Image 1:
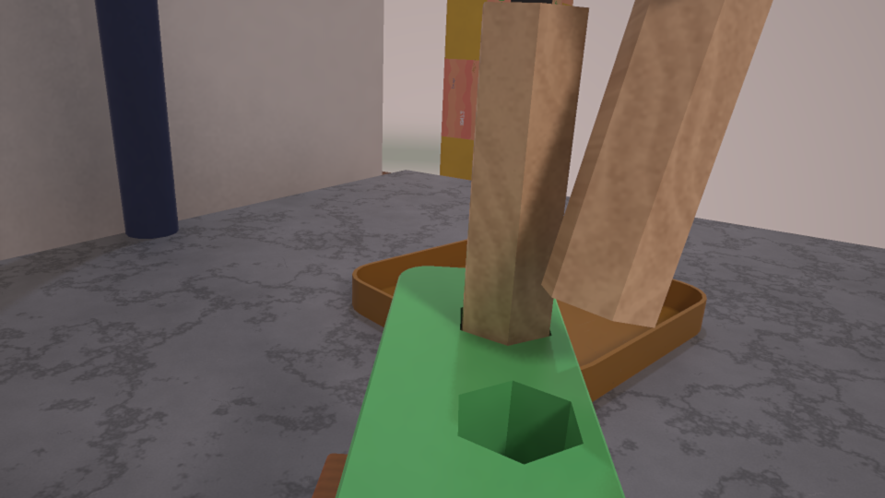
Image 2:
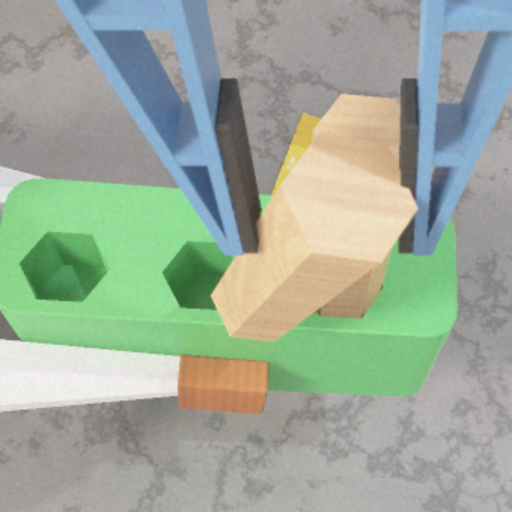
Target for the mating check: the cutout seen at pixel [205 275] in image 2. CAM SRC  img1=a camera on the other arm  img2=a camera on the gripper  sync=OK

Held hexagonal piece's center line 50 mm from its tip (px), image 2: (306, 246)

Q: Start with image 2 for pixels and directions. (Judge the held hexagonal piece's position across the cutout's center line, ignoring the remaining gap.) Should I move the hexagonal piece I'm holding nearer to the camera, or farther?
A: I should move it farther.

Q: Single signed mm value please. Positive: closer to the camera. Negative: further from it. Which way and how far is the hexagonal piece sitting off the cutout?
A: 14.6
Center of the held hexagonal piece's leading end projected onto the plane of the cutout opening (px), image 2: (256, 326)
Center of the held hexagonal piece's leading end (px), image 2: (255, 301)
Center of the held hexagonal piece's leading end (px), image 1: (595, 305)
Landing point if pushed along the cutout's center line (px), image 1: (584, 377)
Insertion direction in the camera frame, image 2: [-0.13, 0.35, 0.93]

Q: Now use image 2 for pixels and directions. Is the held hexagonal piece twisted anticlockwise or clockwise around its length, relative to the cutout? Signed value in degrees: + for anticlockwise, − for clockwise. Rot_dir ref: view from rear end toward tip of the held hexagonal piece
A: 0
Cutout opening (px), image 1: (517, 417)

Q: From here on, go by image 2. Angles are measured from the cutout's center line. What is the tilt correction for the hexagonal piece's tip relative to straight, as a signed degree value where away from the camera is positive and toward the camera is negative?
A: -15°

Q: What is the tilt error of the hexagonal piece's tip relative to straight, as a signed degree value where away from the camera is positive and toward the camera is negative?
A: +15°
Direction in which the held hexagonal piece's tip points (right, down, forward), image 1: [-0.29, 0.95, 0.14]
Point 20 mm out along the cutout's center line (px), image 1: (530, 298)
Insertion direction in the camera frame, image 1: [-0.05, 0.94, 0.34]
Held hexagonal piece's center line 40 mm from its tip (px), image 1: (677, 66)

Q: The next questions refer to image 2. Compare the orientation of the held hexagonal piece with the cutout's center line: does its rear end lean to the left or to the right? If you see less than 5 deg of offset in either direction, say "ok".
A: Right

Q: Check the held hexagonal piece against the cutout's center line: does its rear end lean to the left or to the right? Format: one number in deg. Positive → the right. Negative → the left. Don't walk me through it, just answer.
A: 9
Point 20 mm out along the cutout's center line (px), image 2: (199, 233)
